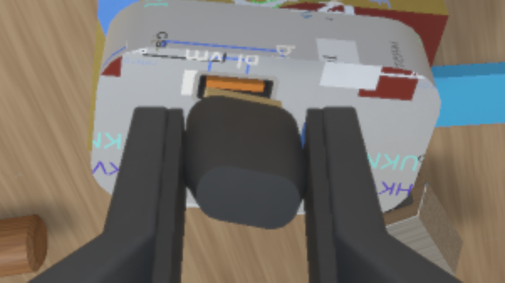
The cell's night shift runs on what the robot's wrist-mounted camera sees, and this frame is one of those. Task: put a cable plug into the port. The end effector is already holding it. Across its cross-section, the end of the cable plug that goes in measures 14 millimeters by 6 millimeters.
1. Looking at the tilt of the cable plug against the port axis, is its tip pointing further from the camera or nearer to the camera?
further
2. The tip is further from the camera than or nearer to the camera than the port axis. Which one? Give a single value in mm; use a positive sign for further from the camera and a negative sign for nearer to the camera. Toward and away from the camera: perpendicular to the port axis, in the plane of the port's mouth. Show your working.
Tip at (240, 109), port at (235, 89)
Gap along the axis ≈ 10.4 mm
Pushed straight in, it lands at (239, 65)
Its miss has a component of 23.7 px nearer to the camera
Scale that way ≈ 3.79 px/mm
Offset = 23.7 / 3.79 = 6.3 mm
So: -6.3
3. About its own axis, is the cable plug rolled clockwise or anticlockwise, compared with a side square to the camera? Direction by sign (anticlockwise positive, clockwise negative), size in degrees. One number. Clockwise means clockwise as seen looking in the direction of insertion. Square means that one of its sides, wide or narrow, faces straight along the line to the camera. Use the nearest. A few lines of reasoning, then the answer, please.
Across its tip, its midline runs from (202, 101) to (278, 116)
Square to the camera, that would run from (201, 113) to (279, 105)
So it's rolled about 17° clockwise
So: -17
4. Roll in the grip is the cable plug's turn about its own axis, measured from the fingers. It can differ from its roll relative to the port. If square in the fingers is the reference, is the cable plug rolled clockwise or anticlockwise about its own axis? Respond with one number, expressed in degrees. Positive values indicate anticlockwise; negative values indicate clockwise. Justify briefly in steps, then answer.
Across its tip, its midline runs from (202, 101) to (278, 116)
Square in the fingers, that would run from (201, 110) to (279, 108)
So it's rolled about 12° clockwise
So: -12
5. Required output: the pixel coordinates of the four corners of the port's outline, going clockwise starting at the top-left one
(200, 74), (274, 80), (269, 104), (196, 98)
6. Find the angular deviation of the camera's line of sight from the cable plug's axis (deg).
26 degrees
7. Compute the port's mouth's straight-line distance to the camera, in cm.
16.1 cm
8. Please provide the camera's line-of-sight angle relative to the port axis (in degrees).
47 degrees
